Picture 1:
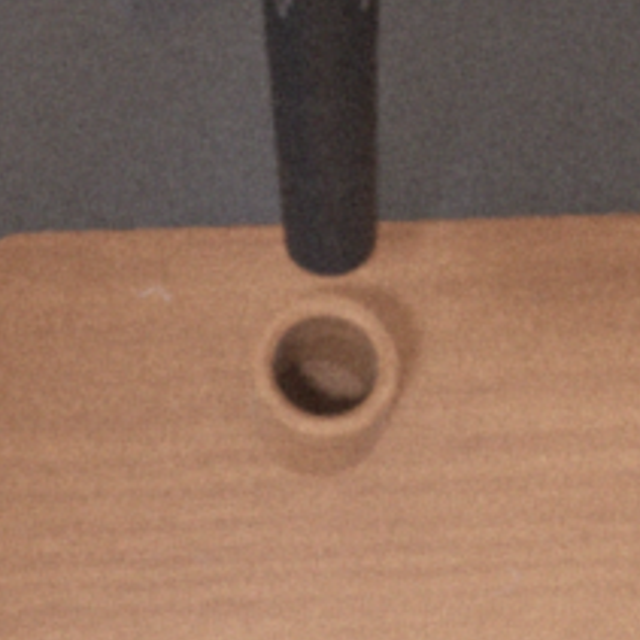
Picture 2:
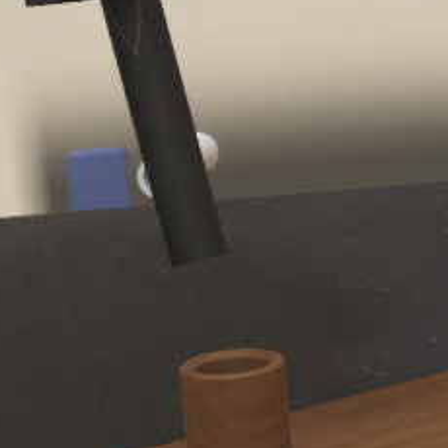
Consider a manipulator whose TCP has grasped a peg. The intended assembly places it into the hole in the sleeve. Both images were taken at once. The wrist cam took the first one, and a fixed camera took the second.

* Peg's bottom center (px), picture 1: (330, 239)
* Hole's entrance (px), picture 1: (326, 362)
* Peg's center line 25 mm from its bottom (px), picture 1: (321, 31)
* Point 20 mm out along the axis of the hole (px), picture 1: (339, 284)
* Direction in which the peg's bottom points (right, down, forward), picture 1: [0.03, 0.43, 0.90]
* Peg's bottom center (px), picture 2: (199, 260)
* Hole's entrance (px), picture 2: (232, 362)
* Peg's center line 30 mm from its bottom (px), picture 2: (145, 56)
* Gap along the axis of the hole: 13.6 mm
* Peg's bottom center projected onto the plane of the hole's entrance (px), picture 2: (208, 353)
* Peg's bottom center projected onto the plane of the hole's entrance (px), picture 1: (322, 296)
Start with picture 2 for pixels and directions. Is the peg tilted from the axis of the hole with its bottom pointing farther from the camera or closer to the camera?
Closer
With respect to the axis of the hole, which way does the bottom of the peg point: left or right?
Right
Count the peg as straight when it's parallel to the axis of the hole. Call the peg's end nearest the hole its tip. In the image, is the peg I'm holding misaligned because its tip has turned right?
Yes
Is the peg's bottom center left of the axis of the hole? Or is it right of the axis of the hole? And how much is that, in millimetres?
Left, 3.2 mm
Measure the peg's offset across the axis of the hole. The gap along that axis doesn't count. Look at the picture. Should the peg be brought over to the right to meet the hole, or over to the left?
right
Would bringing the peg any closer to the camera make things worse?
No
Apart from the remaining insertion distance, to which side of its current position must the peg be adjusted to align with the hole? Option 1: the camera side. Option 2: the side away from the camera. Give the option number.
1
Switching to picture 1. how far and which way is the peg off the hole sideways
1.4 mm left
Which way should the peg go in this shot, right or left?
It should go right.
